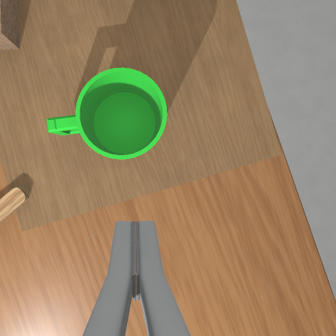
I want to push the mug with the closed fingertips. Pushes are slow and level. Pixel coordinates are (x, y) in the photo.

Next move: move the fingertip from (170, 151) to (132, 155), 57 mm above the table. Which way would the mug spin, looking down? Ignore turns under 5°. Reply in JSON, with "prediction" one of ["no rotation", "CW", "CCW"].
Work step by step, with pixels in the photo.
In the photo, it goes mostly left.
The center of mass is at (117, 120).
The push's line passes below the center of mass.
Pushing left, below the center of mass, turns it clockwise.
Answer: {"prediction": "CW"}
